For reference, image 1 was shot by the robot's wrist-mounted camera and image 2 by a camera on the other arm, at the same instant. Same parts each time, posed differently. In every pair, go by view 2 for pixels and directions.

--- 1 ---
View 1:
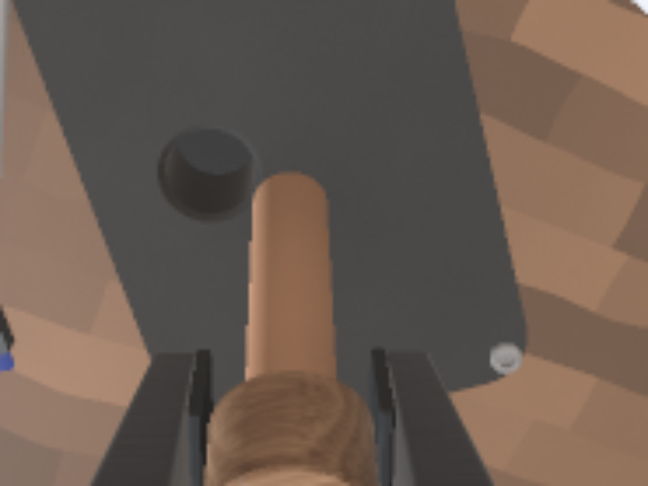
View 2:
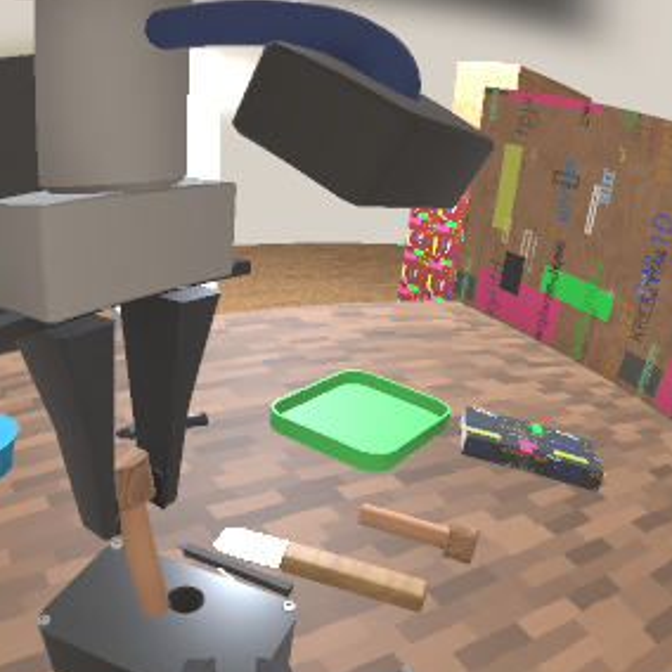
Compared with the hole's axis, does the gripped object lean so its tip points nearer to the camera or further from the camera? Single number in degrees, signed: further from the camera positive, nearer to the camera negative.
-9
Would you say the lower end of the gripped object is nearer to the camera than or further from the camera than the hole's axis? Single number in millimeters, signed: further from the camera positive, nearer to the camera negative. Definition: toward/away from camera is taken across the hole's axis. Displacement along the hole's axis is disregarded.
-5.8
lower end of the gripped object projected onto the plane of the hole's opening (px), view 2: (155, 609)
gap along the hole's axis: 1.6 mm

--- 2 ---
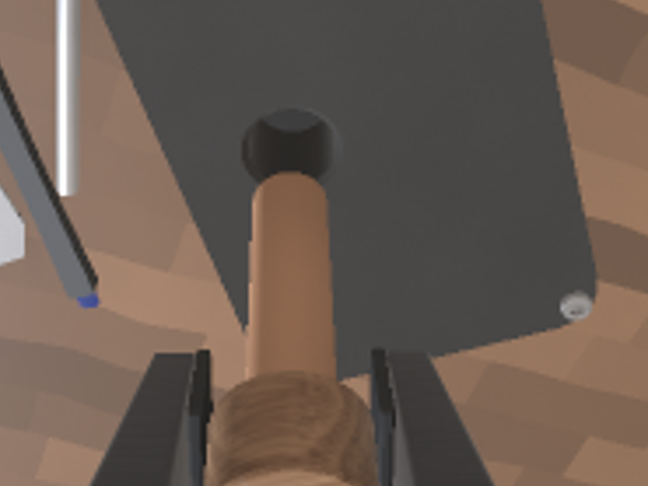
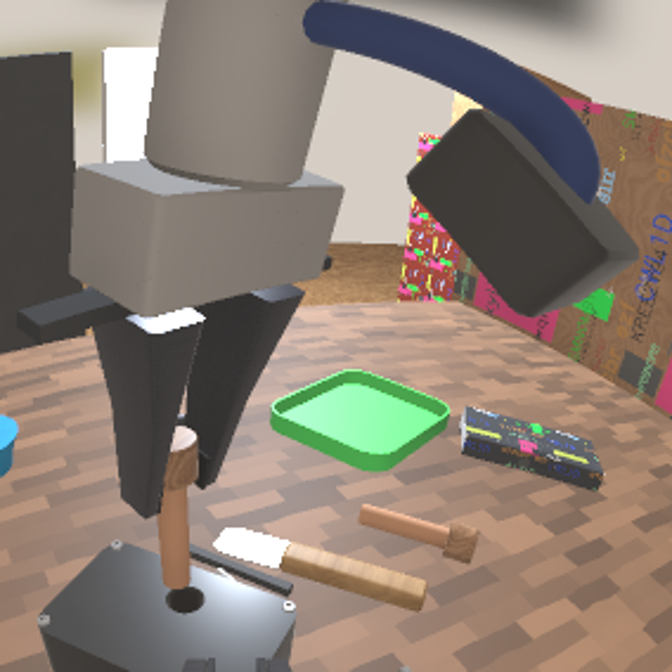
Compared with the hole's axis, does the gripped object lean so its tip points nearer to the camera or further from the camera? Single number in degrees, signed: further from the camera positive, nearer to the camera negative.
0
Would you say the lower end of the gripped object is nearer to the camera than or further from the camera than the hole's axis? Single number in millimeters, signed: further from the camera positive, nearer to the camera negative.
5.0
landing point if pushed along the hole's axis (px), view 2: (177, 592)
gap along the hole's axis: 9.0 mm

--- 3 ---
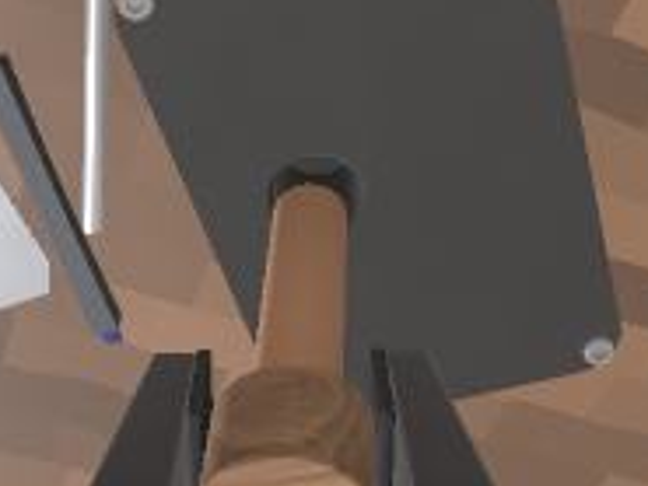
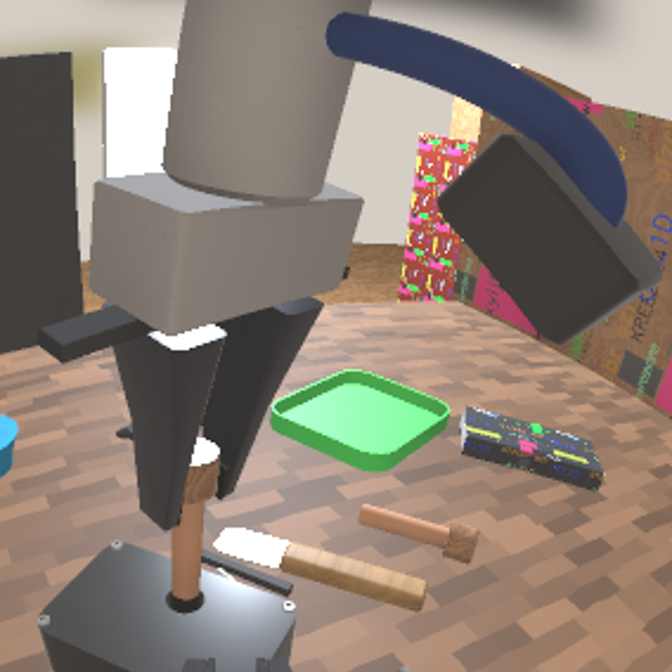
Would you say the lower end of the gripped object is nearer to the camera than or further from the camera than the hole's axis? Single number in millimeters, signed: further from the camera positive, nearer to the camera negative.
1.8
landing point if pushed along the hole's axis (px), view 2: (185, 596)
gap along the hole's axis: 4.9 mm

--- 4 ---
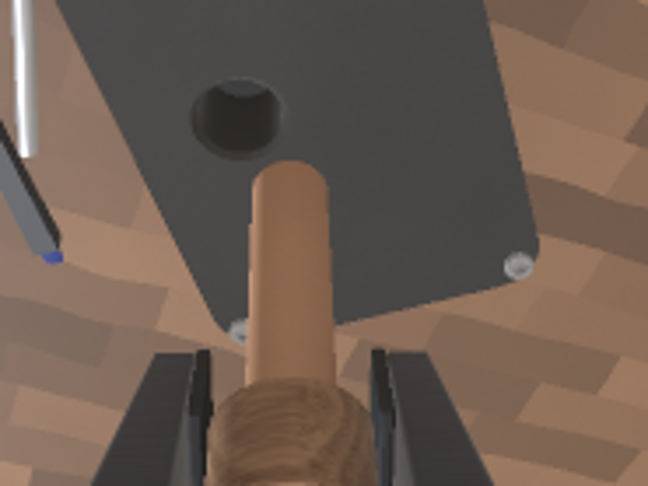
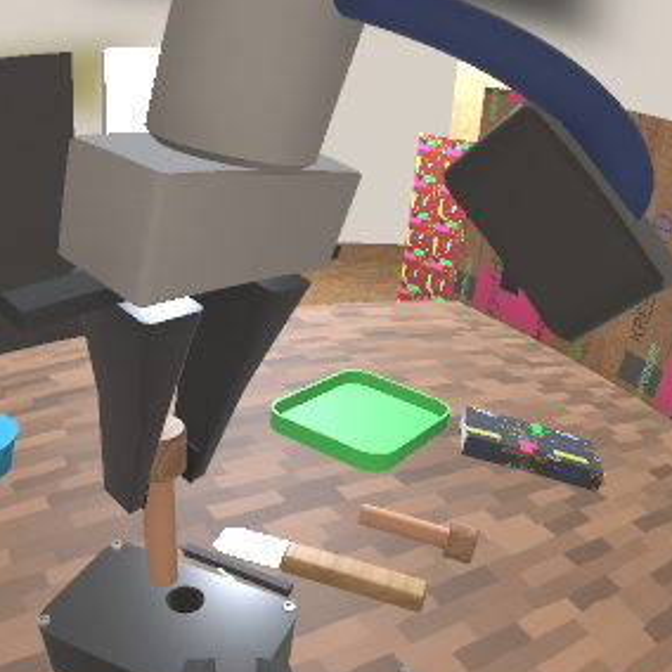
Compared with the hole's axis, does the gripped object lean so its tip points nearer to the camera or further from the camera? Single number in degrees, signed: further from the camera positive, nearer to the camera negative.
0
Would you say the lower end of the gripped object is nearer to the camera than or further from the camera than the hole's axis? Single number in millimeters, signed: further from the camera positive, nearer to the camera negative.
-3.4
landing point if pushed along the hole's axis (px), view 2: (165, 605)
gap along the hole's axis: 19.0 mm

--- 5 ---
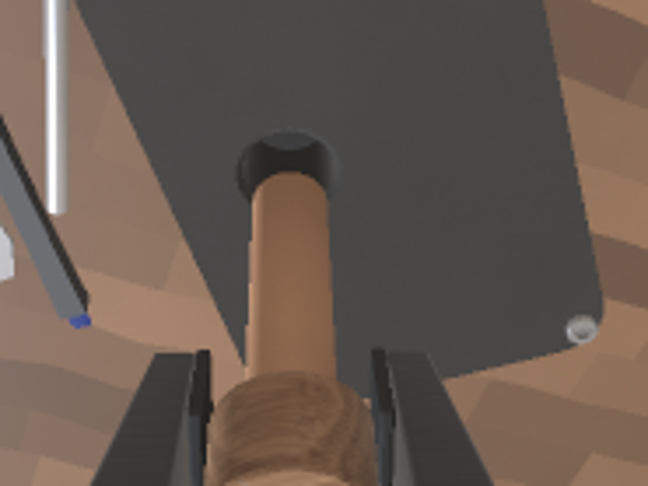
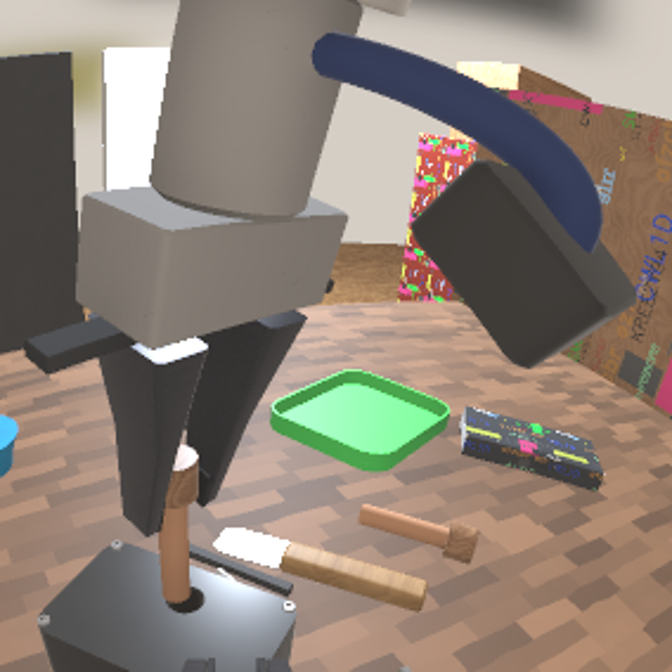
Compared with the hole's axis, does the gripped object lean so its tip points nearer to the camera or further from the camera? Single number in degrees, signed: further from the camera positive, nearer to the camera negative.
0
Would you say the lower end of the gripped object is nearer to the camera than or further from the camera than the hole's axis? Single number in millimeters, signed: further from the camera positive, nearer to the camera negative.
4.8
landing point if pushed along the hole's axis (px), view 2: (176, 593)
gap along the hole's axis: 0.1 mm
